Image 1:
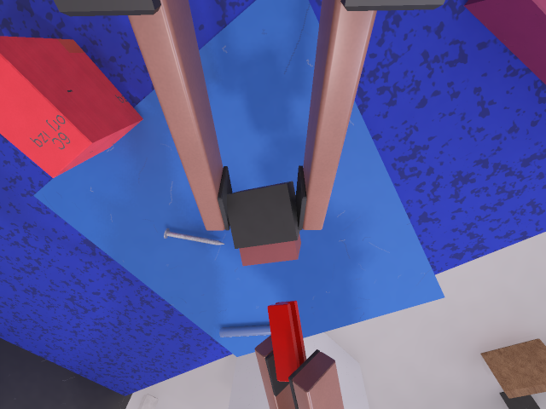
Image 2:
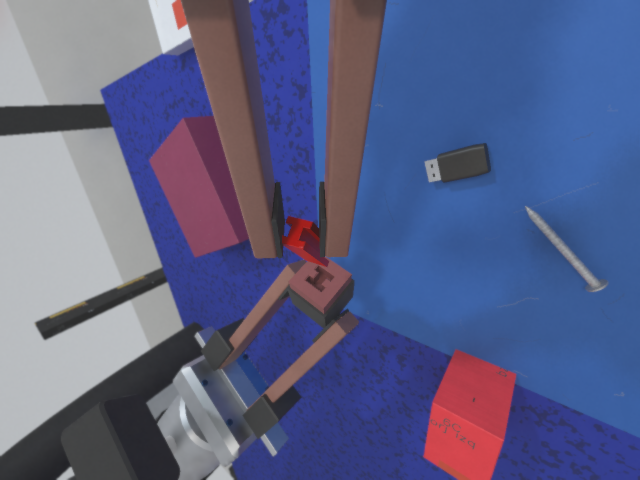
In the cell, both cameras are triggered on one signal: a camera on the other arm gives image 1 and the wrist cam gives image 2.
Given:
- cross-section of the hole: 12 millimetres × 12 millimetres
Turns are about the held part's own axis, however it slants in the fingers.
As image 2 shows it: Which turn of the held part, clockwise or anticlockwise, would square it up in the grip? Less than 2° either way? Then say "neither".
anticlockwise

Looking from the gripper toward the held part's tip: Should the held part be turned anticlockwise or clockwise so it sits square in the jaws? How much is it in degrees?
22° anticlockwise
